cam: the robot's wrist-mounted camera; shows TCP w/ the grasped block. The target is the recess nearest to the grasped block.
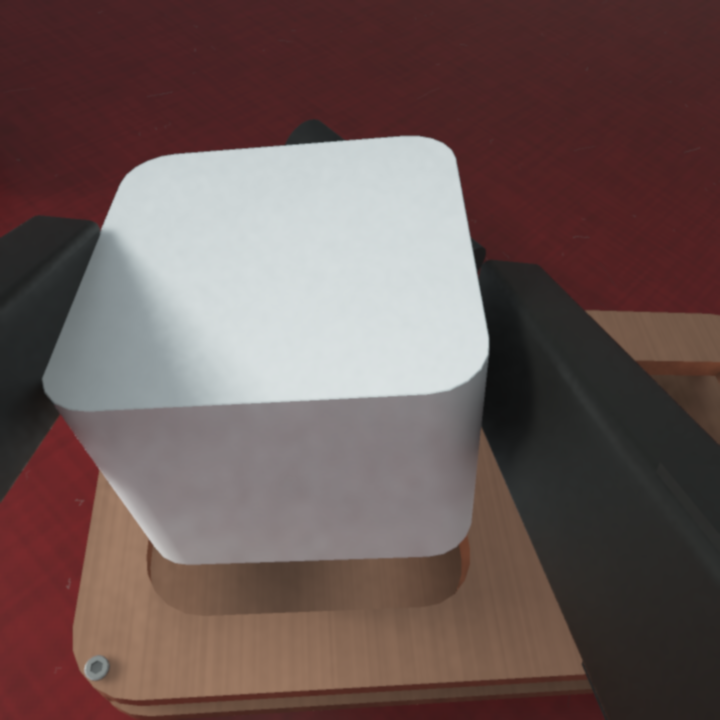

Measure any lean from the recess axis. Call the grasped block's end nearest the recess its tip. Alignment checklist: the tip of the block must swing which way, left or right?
left
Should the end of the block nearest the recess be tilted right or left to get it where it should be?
left
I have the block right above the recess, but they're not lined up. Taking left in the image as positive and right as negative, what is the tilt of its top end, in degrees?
13°
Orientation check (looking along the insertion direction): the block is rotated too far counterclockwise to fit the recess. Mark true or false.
False
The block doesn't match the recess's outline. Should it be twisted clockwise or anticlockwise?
anticlockwise
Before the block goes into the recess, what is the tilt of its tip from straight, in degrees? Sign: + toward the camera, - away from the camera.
+4°
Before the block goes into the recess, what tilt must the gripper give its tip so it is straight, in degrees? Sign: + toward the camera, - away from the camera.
-4°
